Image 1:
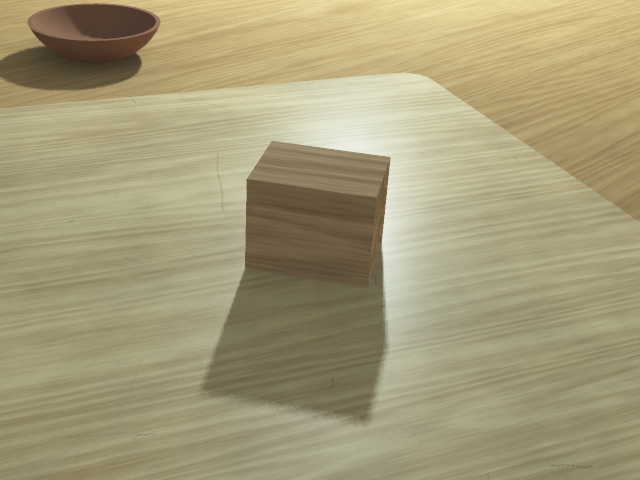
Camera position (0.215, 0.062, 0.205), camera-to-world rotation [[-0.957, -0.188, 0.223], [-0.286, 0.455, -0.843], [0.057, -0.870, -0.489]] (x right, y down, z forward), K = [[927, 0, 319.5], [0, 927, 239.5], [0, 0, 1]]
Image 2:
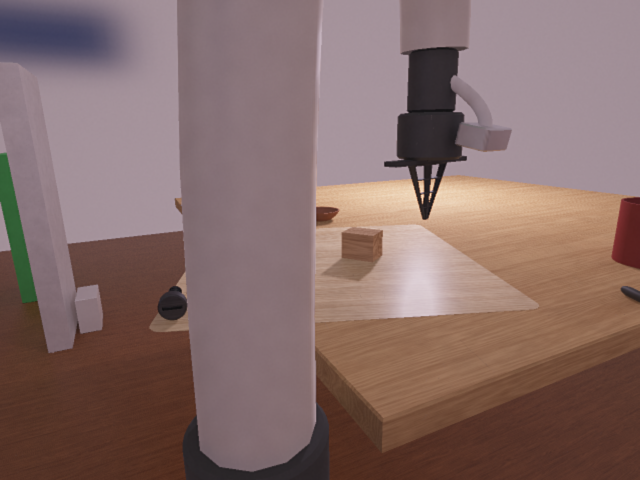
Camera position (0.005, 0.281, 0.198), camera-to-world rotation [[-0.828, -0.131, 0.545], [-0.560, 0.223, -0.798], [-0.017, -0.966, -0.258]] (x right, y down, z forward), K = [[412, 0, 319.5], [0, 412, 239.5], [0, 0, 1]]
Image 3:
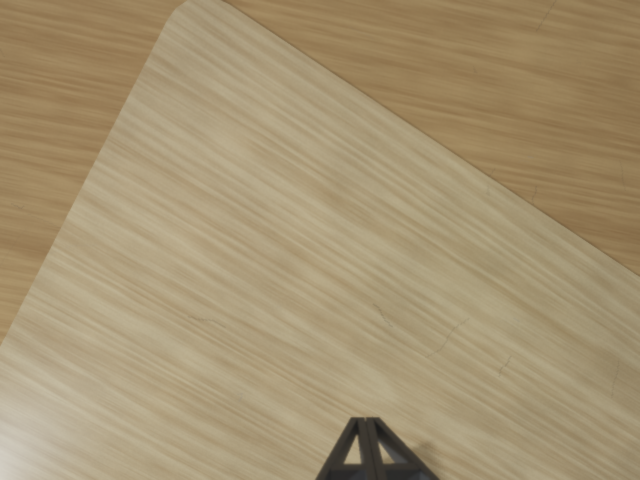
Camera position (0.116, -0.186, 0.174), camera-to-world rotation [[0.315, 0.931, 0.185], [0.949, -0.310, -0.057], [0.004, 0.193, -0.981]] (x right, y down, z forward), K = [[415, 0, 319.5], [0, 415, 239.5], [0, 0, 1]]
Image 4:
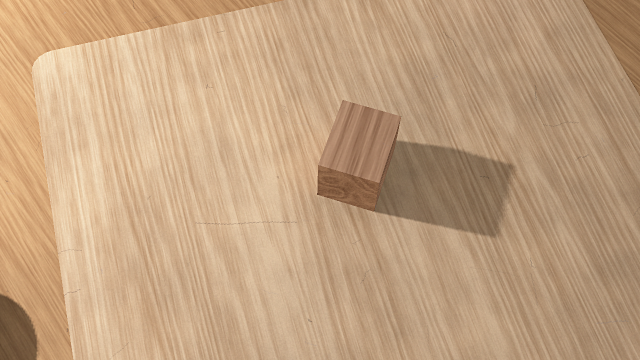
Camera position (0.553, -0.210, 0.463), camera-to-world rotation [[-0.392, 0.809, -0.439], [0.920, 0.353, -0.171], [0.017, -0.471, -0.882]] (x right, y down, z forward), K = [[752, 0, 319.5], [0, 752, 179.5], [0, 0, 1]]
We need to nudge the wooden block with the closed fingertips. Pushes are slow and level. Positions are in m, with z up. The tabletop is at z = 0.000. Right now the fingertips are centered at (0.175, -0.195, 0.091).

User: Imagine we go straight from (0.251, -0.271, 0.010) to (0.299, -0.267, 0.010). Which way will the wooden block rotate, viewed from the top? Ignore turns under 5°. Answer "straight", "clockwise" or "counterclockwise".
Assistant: clockwise
